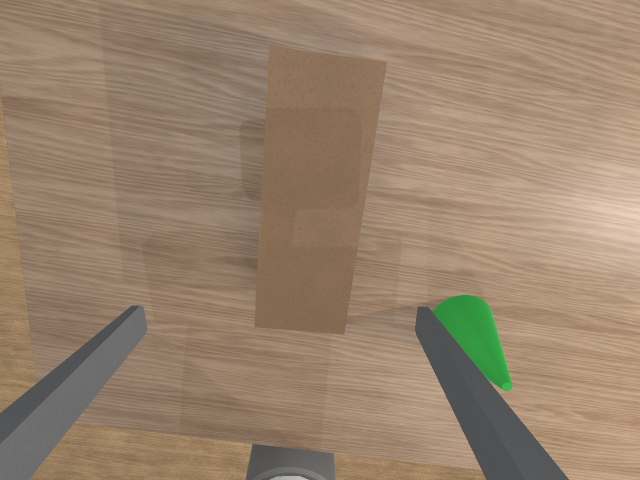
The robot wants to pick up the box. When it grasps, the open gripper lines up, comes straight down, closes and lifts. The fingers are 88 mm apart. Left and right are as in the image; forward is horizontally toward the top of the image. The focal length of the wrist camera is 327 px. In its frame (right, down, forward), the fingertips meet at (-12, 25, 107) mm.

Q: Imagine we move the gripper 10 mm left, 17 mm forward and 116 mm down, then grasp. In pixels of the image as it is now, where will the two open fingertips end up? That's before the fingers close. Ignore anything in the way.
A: (213, 196) and (350, 197)

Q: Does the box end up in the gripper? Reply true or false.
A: false

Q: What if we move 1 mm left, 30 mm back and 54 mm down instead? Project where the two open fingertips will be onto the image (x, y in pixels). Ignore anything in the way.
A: (205, 310) and (378, 310)

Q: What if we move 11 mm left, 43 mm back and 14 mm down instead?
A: (152, 391) and (369, 391)

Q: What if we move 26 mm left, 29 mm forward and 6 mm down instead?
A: (54, 225) and (337, 227)

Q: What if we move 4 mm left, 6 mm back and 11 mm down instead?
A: (153, 315) and (395, 315)

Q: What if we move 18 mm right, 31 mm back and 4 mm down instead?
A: (214, 384) and (453, 383)

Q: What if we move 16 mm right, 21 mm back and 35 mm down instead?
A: (228, 314) and (425, 315)

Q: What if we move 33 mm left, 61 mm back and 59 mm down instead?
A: (155, 355) and (315, 355)

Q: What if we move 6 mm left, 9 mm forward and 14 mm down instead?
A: (144, 274) and (391, 275)
